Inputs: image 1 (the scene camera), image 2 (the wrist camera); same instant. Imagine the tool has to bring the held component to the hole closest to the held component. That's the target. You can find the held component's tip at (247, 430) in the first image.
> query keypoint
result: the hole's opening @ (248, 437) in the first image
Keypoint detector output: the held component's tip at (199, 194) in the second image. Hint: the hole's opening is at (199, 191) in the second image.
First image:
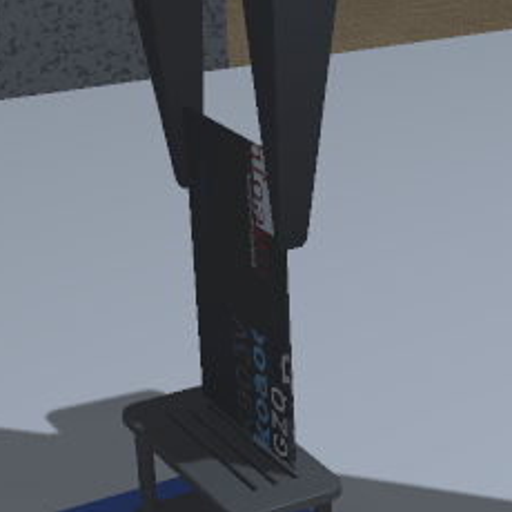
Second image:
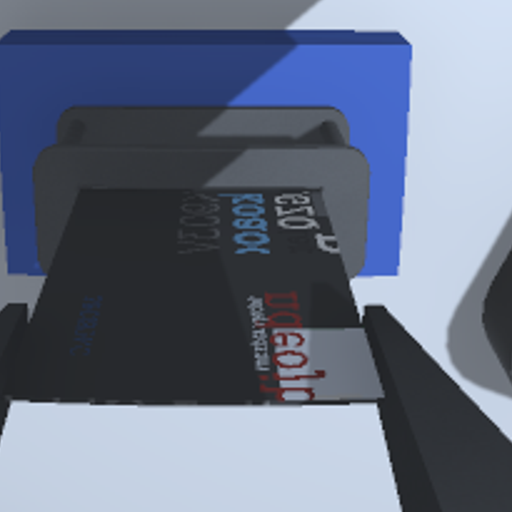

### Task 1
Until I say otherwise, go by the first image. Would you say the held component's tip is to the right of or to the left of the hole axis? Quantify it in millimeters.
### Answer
0 mm
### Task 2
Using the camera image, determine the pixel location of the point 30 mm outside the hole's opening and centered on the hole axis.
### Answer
(242, 338)
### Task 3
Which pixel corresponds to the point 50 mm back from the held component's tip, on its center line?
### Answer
(237, 262)
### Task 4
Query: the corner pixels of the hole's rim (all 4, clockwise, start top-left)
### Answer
(203, 402), (208, 401), (296, 475), (291, 476)
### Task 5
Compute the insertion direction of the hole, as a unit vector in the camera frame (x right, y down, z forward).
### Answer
[0.02, 0.89, 0.46]
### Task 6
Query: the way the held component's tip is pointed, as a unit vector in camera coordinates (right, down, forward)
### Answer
[0.02, 0.89, 0.46]
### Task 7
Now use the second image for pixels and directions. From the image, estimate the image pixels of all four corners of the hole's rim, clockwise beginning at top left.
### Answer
(82, 187), (316, 188), (316, 193), (83, 193)
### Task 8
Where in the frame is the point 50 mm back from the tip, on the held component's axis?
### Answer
(196, 293)
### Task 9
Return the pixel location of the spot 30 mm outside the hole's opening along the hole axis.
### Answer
(197, 243)
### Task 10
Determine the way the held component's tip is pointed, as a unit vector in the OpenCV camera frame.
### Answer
[0.01, -0.20, 0.98]
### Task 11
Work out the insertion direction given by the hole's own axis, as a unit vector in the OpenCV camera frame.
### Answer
[0.01, -0.20, 0.98]
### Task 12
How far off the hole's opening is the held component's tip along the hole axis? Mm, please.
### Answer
2 mm
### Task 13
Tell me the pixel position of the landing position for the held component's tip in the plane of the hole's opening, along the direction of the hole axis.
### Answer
(199, 191)
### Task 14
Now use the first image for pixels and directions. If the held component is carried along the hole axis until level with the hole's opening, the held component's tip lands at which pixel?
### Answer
(248, 437)
